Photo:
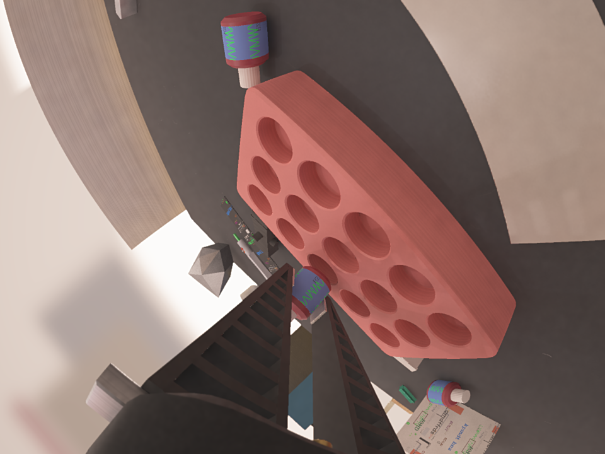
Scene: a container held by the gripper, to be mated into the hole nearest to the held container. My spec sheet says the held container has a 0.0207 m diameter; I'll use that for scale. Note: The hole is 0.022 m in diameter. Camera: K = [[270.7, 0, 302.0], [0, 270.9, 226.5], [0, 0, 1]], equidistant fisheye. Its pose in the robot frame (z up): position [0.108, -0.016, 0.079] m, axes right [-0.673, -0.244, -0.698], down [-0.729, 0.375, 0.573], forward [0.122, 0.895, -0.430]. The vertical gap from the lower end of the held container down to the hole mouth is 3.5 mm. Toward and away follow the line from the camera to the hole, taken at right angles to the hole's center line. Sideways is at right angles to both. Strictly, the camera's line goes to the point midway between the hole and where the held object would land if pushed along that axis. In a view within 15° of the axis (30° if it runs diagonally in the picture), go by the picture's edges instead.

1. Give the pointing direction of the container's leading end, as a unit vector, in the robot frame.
[0.10, -0.03, -0.99]
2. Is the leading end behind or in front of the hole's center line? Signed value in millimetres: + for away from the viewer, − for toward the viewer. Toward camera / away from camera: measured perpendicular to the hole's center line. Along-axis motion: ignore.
2
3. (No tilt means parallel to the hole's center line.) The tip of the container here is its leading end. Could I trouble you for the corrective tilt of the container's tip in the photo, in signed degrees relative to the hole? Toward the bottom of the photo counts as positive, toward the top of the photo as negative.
+5°
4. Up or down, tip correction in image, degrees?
Down 5°
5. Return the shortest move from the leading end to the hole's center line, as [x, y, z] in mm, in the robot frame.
[1.5, -1.7, 0.0]
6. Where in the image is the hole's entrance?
(322, 269)
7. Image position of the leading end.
(318, 276)
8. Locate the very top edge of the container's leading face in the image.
(307, 266)
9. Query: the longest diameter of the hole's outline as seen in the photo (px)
39 px
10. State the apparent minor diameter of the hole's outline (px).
15 px
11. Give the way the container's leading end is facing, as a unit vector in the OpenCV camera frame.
[0.64, -0.65, 0.41]
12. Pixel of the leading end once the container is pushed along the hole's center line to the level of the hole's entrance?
(323, 272)
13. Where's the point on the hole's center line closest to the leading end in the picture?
(317, 273)
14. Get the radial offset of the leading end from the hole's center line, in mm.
2 mm
